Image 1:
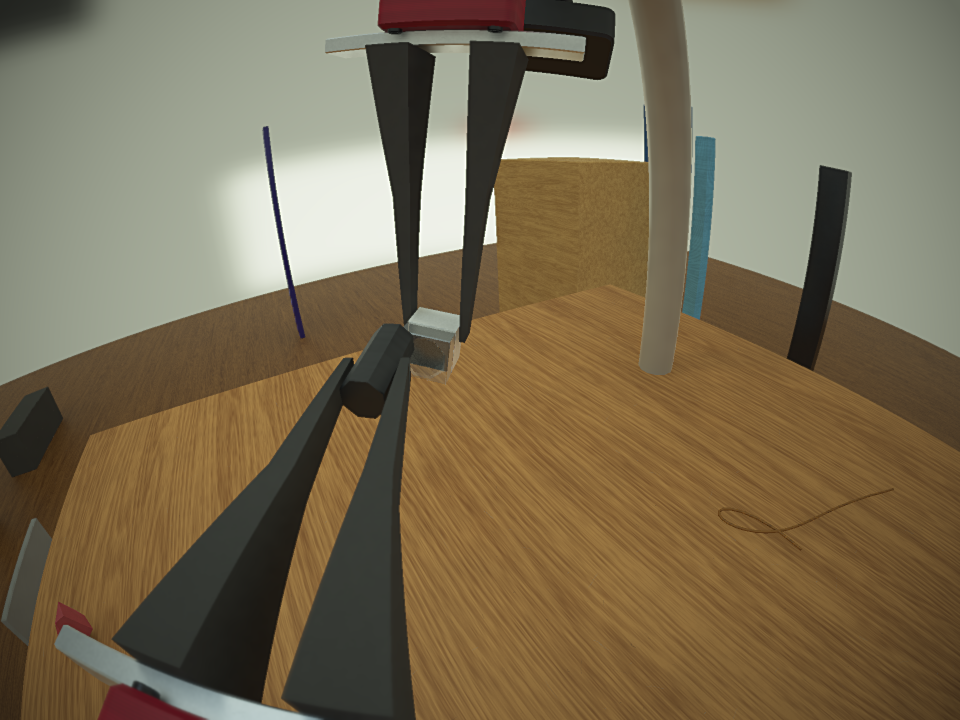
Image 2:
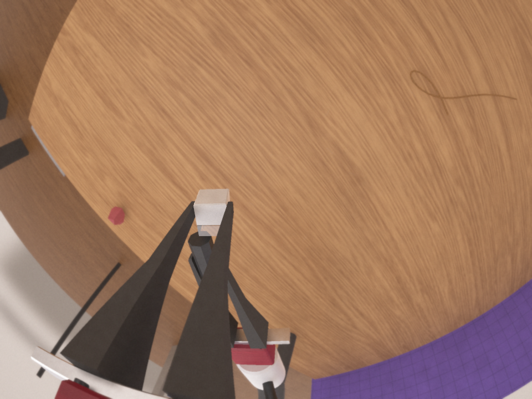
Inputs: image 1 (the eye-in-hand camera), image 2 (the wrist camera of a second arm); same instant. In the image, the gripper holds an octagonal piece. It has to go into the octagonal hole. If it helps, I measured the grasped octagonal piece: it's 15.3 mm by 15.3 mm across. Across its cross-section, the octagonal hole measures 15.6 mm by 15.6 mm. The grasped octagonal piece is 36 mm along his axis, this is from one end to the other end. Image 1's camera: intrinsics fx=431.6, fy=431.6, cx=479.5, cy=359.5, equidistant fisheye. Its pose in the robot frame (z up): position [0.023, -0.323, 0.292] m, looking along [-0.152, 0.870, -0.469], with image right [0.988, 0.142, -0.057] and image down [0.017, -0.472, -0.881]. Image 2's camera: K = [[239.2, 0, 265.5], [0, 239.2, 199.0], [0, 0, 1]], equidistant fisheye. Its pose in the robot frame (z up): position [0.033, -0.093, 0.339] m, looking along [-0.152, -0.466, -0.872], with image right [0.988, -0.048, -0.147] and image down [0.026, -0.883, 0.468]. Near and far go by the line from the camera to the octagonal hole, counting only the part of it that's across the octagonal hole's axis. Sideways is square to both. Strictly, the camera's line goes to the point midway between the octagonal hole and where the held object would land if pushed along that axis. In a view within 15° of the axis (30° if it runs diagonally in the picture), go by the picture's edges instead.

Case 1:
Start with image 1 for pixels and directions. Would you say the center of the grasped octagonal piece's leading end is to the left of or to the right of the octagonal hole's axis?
left

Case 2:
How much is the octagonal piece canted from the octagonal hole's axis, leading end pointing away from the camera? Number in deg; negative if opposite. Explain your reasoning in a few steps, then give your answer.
If it were straight, the octagonal piece would be seen about 36° from end-on
It's seen about 36° from end-on
Its back end leans 36 - 36 = 0°
Final answer: 0

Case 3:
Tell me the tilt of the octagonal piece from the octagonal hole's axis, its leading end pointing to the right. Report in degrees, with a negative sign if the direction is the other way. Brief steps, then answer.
Leading end at (394, 340)
30 mm back along its center line: (368, 389)
If it were straight, that would be at (361, 383)
The difference has a component of 8.9 px to the right
At about 3.09 px/mm, that's 8.9 / 3.09 = 2.9 mm
Its back end leans asin(2.9 / 30) = 6° that way, so its leading end points to the left
Final answer: -6

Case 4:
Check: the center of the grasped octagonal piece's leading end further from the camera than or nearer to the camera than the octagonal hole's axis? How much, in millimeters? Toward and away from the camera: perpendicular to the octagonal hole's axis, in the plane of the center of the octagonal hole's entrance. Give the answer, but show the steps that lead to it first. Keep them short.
Image 1: leading end at (394, 340), octagonal hole at (423, 358)
Image 2: leading end at (199, 238), octagonal hole at (215, 227)
Let g be the gap along the axis, d the offset away from image 1's camera, and s the offset to the right in image 1
s ≈ -12.9 mm
In image 1 it looks 0.1 mm out along the axis: 0.58 g + 0.81 d + 0.05 s = 0.1
In image 2 it looks 5.8 mm out along the axis: 0.81 g - 0.56 d - 0.15 s = 5.8
Solving: g = 3.6 mm, d = -1.7 mm
Final answer: nearer, 1.7 mm
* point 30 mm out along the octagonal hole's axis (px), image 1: (395, 403)
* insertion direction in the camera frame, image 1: [0.20, -0.49, 0.85]
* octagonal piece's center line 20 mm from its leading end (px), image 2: (206, 258)
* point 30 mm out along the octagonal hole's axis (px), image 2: (220, 259)
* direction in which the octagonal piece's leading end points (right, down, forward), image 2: [-0.07, -0.83, -0.55]
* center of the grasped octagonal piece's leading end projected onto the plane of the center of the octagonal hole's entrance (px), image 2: (198, 234)
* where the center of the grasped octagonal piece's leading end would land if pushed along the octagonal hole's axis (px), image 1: (397, 336)
